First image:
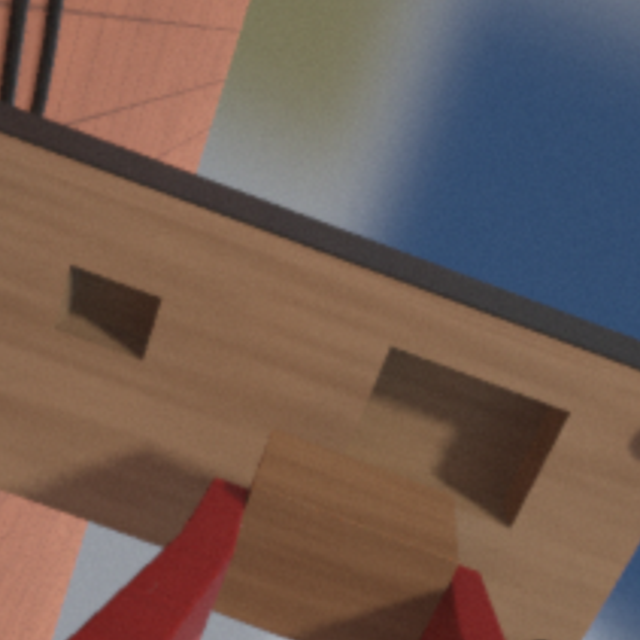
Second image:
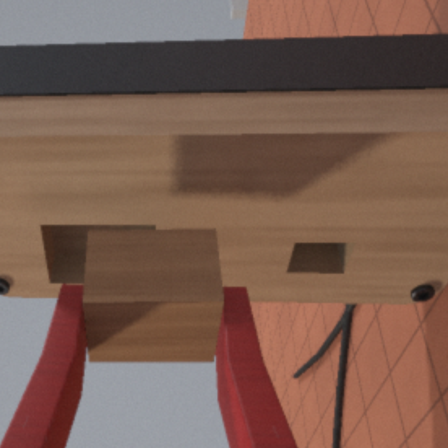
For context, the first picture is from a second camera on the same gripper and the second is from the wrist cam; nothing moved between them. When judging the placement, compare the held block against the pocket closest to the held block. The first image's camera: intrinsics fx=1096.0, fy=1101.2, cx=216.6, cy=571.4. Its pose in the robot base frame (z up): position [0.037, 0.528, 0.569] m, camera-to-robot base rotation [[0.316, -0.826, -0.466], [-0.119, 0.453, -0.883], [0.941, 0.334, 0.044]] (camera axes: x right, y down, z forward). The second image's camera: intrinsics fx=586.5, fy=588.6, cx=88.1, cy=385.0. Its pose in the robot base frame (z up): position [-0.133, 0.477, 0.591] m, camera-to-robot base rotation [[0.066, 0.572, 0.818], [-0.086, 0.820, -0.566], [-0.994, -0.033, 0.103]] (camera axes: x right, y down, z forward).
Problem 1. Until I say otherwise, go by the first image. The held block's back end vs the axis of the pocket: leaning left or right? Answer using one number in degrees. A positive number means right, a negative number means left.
-2
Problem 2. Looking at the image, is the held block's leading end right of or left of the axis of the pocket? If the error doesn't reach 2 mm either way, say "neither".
Left
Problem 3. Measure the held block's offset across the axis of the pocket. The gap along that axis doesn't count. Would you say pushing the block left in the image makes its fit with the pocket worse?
Yes
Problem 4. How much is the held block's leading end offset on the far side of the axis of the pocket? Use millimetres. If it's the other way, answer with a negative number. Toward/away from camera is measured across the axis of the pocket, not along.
5.3
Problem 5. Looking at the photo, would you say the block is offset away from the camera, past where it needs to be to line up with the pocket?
Yes
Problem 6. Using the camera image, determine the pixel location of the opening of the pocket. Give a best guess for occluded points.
[452, 440]
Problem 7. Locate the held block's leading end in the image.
[338, 518]
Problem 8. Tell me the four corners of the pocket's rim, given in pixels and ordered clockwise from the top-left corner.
[390, 345], [571, 412], [510, 529], [339, 466]
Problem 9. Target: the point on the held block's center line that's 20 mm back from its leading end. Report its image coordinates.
[330, 577]
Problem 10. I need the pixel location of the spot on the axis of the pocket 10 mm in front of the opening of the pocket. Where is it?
[456, 462]
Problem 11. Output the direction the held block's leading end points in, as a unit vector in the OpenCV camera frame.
[0.16, -0.45, 0.88]
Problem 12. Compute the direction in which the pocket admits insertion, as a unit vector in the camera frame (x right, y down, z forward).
[0.12, -0.45, 0.88]
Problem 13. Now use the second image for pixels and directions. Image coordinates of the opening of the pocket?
[99, 256]
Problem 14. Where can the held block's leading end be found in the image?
[150, 262]
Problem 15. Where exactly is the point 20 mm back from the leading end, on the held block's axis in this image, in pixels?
[151, 323]
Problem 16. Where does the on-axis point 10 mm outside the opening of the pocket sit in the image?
[96, 281]
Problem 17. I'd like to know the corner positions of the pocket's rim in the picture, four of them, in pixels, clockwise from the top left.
[39, 224], [155, 225], [153, 284], [49, 283]
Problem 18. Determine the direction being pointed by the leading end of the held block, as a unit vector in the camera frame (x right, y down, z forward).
[0.05, -0.81, 0.58]
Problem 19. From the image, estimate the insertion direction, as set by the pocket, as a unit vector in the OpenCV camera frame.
[0.09, -0.82, 0.57]
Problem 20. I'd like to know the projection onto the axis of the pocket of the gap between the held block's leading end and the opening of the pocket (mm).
16.4 mm
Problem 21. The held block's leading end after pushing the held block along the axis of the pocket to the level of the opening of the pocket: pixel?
[152, 219]
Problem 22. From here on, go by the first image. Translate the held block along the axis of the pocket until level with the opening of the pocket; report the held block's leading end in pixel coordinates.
[340, 479]
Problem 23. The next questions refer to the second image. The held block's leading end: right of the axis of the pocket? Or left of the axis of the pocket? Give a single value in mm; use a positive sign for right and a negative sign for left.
13.6
